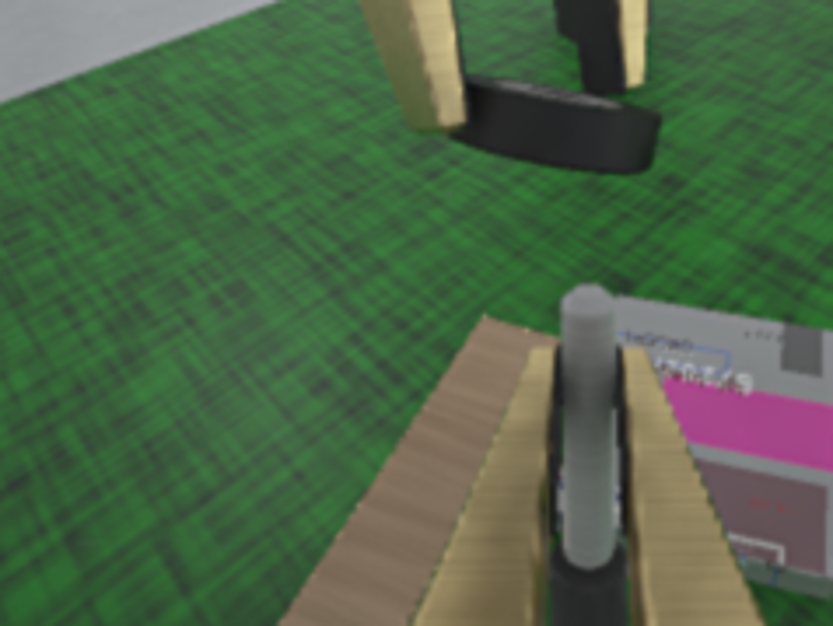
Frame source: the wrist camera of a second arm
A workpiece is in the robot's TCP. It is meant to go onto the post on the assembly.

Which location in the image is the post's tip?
(588, 291)
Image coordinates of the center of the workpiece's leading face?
(546, 149)
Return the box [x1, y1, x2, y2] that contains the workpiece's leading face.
[439, 126, 651, 176]
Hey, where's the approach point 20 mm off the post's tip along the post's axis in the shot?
(588, 174)
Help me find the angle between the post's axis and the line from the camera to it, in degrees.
62
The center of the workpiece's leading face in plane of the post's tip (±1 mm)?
No
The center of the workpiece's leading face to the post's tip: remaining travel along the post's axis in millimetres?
21.8 mm
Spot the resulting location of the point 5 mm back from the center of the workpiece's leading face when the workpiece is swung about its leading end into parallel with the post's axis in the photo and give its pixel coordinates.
(546, 120)
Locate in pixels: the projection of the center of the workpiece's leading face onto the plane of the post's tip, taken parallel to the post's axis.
(548, 271)
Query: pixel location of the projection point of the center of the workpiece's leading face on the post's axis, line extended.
(588, 163)
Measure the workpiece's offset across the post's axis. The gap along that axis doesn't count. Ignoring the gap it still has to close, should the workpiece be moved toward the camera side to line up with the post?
Yes
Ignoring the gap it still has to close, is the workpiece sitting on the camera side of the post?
No
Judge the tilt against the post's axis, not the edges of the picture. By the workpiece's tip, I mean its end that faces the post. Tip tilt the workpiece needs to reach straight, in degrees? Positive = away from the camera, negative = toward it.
+9°
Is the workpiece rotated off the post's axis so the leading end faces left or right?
Left
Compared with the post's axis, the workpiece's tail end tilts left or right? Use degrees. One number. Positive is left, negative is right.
-11
